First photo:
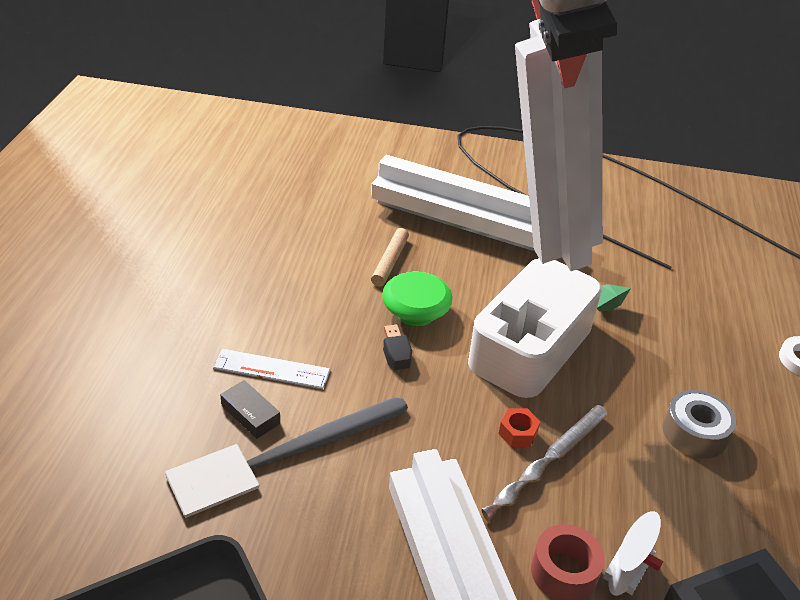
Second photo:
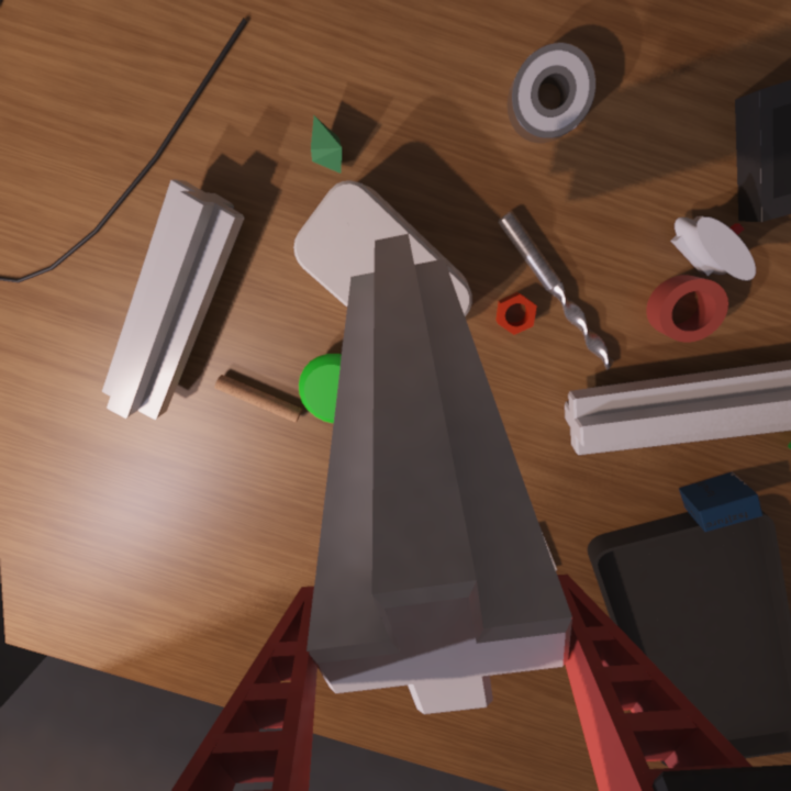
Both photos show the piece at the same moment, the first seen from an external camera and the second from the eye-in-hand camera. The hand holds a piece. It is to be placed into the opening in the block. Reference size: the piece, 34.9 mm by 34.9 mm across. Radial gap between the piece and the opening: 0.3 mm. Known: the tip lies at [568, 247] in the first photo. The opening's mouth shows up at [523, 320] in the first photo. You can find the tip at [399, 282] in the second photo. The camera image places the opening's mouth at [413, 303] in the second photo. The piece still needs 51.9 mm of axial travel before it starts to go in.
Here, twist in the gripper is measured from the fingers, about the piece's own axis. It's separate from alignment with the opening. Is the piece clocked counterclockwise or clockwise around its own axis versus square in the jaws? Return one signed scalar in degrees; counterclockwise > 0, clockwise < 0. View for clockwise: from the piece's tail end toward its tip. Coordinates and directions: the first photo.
9
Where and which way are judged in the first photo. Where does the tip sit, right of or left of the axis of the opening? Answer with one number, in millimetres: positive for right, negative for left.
15.3
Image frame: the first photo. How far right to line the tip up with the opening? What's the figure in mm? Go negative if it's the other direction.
-15.3
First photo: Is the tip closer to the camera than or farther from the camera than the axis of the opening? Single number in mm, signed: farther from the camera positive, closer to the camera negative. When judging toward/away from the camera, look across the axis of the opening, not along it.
8.2
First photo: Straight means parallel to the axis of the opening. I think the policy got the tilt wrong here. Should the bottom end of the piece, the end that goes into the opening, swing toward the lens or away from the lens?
toward
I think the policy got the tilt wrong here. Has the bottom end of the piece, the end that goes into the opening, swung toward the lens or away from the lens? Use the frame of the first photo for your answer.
away
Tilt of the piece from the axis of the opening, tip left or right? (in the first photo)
right
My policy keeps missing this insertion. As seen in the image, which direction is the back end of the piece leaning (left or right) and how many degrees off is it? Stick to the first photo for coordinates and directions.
Left, 11 degrees
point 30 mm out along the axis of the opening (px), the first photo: [531, 281]
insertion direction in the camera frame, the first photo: [-0.06, 0.75, 0.66]
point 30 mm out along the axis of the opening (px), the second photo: [409, 315]
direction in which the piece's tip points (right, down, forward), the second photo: [-0.04, -0.59, 0.81]
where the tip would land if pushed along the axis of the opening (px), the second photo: [409, 267]
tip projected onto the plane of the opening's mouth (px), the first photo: [551, 317]
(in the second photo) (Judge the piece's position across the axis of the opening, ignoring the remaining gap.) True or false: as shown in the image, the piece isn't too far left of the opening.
False
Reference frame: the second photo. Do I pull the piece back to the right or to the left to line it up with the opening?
right
